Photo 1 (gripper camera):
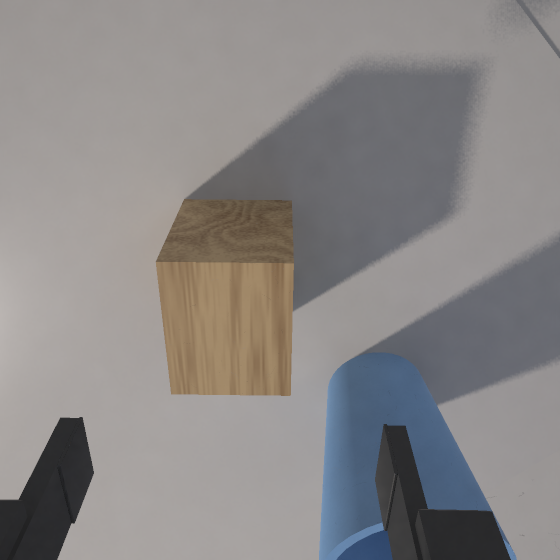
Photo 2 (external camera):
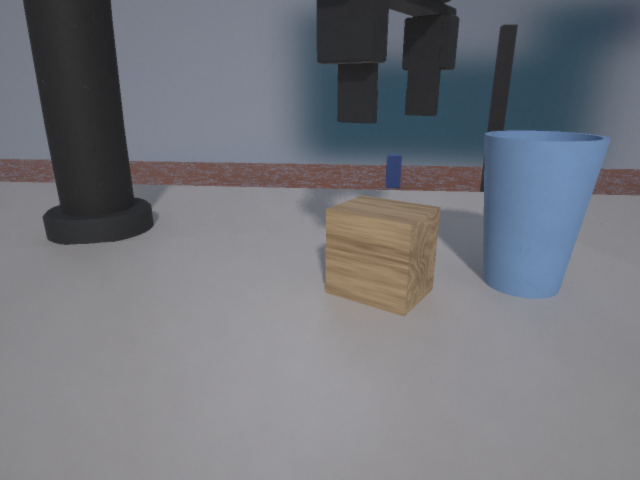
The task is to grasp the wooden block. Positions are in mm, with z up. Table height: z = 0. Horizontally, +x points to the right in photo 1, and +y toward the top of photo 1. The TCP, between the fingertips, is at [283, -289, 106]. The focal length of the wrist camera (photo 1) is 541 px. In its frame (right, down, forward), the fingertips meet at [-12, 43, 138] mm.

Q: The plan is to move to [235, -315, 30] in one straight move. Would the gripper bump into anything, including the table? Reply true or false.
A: true

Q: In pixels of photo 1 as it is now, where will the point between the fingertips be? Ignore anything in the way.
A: [134, 351]

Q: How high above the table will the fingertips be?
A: 30 mm

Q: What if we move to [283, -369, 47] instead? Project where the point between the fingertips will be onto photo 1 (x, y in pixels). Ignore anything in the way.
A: [253, 479]

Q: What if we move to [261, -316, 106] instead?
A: [160, 518]

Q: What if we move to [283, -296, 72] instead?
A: [243, 382]

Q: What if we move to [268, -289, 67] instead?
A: [196, 355]
